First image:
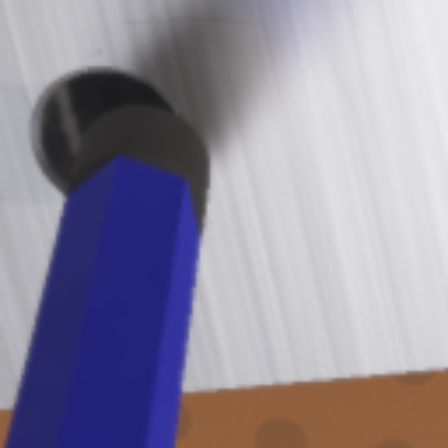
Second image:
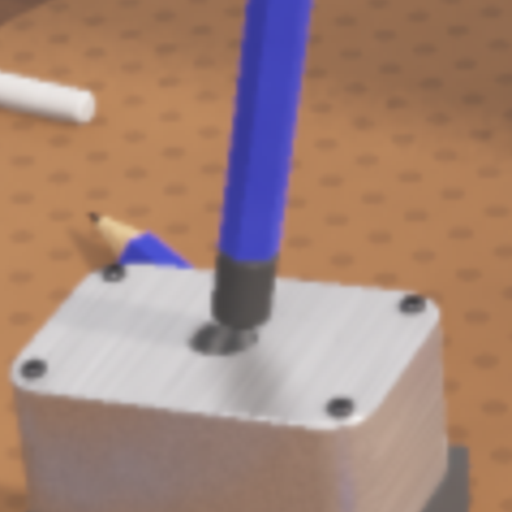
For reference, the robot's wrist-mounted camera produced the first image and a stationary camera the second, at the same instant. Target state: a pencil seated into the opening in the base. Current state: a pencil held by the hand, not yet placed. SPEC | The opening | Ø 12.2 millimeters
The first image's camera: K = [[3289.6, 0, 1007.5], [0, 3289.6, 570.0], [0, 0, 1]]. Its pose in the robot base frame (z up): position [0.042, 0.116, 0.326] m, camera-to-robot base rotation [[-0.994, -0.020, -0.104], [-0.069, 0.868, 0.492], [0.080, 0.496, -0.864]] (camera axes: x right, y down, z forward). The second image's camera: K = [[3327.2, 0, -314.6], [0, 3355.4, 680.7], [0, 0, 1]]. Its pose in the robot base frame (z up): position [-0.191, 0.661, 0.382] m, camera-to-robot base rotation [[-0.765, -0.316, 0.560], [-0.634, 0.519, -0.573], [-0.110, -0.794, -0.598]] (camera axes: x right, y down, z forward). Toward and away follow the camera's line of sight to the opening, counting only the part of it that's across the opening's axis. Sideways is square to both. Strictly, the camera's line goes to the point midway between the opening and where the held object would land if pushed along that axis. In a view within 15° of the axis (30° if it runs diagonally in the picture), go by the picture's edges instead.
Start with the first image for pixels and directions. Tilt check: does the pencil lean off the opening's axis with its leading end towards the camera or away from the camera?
away
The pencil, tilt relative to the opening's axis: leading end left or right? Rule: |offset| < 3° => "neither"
left
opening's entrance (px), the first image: (110, 141)
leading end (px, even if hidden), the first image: (143, 164)
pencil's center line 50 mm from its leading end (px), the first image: (101, 393)
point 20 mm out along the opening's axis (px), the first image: (50, 241)
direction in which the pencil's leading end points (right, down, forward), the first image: [-0.17, -0.43, 0.89]
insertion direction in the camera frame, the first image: [0.00, -0.51, 0.86]
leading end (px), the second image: (239, 317)
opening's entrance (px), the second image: (223, 336)
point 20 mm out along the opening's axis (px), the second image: (212, 237)
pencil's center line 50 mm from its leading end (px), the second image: (272, 58)
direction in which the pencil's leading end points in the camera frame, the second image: [-0.01, 0.80, 0.60]
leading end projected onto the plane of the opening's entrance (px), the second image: (242, 340)
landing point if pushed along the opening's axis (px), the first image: (156, 141)
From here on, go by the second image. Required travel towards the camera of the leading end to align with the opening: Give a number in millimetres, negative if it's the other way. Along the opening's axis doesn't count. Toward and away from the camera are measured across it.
-2.0
